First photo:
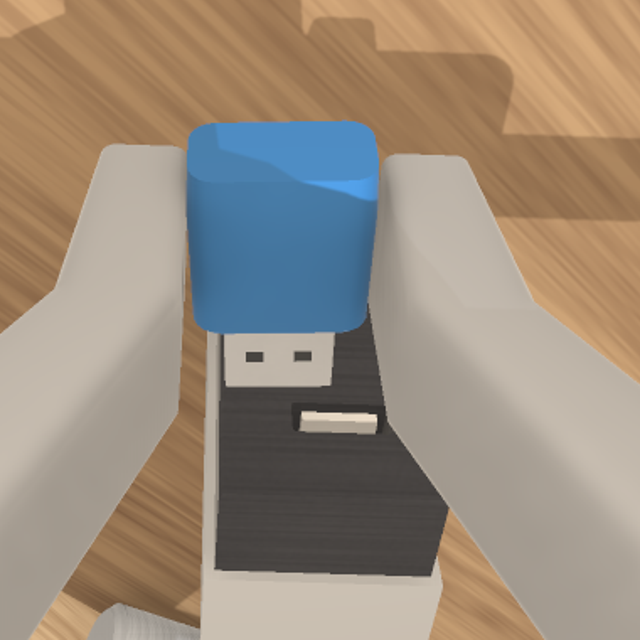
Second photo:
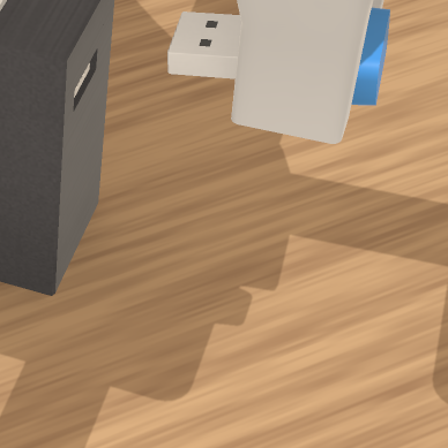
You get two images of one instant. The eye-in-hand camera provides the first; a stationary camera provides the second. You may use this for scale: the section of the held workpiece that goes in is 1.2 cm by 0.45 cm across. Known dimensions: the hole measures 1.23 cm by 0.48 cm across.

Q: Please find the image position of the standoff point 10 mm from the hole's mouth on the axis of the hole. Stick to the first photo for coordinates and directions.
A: (349, 361)
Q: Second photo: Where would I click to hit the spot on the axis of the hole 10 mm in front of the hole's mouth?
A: (142, 93)
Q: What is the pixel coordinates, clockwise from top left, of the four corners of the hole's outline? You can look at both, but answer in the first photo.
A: (290, 402), (386, 405), (391, 434), (292, 431)
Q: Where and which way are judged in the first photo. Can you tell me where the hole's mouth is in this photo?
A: (340, 417)
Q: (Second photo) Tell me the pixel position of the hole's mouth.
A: (85, 79)
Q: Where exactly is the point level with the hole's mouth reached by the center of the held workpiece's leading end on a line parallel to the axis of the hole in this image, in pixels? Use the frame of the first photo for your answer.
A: (270, 444)
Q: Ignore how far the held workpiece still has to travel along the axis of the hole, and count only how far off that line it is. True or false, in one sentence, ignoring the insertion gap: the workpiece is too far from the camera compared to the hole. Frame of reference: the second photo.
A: True, it is too far from the camera.
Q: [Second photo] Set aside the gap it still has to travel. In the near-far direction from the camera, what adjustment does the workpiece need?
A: Move it nearer the camera.
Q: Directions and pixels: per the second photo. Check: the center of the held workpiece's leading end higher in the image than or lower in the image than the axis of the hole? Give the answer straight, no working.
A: higher
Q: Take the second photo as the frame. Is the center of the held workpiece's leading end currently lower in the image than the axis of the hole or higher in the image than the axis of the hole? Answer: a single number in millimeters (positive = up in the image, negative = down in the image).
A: 9
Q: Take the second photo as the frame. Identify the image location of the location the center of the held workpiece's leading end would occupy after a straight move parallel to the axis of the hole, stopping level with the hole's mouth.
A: (103, 26)
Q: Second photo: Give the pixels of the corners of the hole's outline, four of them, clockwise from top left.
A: (97, 47), (96, 69), (73, 112), (74, 90)
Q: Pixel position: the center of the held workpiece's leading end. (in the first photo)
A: (277, 371)
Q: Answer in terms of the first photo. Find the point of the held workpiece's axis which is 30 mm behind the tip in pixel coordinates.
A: (281, 179)
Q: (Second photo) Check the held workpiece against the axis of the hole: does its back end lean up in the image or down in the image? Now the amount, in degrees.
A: up, 8°
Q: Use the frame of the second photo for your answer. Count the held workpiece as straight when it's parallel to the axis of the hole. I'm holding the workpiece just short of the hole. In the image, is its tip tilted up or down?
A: Down
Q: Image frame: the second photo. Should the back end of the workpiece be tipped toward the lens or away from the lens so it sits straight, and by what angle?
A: Away from the lens, 2°
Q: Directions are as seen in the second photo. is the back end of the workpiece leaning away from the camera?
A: no
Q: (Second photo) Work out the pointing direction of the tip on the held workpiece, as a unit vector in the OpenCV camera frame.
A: [-0.94, -0.13, 0.32]
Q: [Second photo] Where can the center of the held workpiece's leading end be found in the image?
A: (174, 42)
